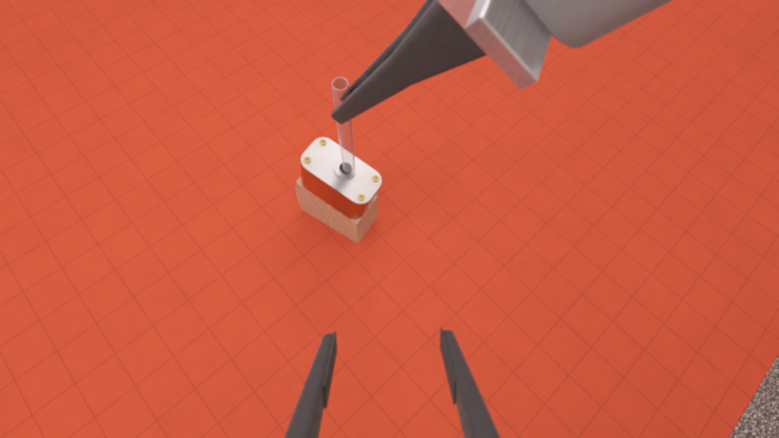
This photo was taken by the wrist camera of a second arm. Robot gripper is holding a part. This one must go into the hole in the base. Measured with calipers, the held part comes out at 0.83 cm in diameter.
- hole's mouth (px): (345, 168)
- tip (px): (349, 167)
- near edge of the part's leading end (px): (347, 172)
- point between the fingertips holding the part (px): (341, 109)
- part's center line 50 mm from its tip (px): (344, 122)
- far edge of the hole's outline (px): (346, 162)
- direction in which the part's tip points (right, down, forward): [-0.04, 0.39, 0.92]
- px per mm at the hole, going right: 1.5
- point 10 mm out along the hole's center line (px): (347, 161)
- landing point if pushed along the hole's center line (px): (348, 169)

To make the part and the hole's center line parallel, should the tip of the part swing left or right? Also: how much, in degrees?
left, 10°

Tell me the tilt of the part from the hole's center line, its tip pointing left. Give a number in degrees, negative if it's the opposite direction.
-10
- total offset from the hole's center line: 2.3 mm
